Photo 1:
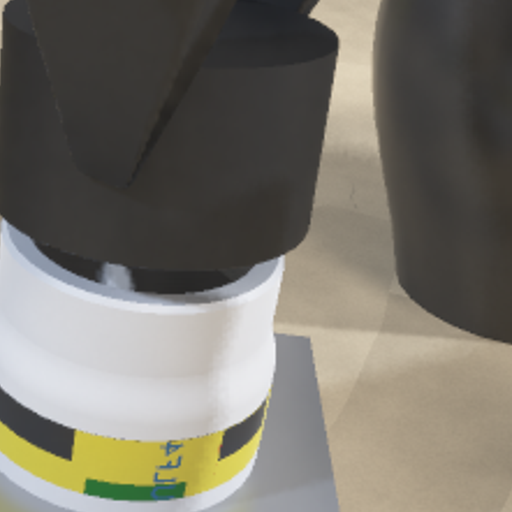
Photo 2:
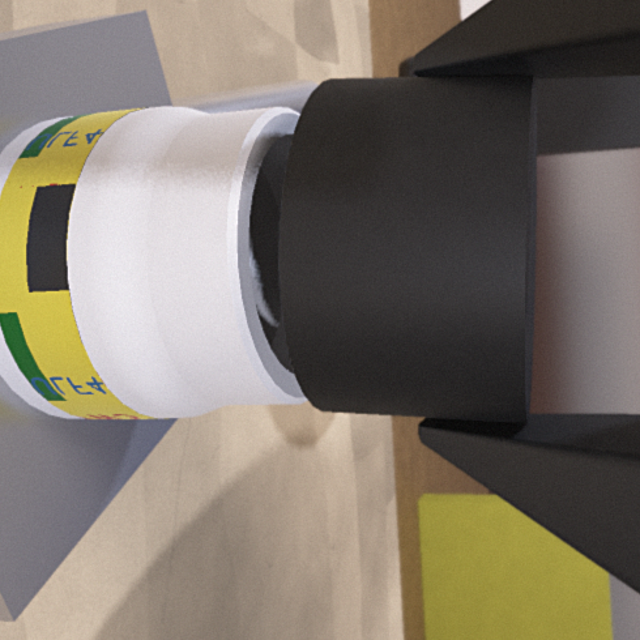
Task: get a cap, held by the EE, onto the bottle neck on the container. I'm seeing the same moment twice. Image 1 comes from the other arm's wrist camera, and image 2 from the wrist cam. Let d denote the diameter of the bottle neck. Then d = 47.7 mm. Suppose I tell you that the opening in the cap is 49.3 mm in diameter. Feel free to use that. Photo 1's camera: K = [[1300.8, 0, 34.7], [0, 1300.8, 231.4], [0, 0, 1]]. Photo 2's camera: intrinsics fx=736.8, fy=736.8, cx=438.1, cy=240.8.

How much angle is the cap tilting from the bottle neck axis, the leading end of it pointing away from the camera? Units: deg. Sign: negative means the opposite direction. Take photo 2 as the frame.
-3.4

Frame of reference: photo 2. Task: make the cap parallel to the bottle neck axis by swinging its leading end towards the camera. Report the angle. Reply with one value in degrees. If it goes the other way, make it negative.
-3.4
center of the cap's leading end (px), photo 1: (149,205)
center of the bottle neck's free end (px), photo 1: (142,233)
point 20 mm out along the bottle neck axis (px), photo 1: (158,124)
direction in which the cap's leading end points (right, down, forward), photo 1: [-0.07, 0.92, 0.39]
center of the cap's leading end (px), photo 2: (337,245)
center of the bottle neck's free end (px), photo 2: (304,254)
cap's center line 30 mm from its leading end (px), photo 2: (526,248)
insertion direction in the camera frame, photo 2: [-0.98, 0.06, 0.21]
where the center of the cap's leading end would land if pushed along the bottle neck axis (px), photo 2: (302,247)
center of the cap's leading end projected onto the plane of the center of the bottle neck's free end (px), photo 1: (144,237)

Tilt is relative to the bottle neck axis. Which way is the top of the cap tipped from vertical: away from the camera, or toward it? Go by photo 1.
away
